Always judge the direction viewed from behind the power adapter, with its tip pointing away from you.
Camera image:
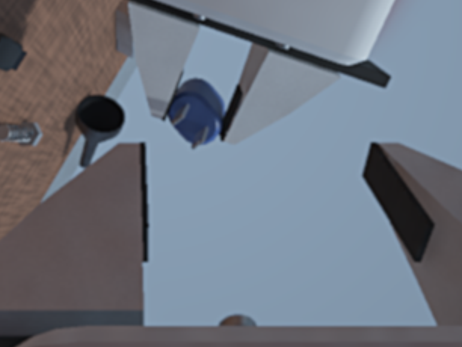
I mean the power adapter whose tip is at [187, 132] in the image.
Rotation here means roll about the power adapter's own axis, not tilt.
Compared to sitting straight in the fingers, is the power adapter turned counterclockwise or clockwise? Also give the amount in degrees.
counterclockwise, 29°
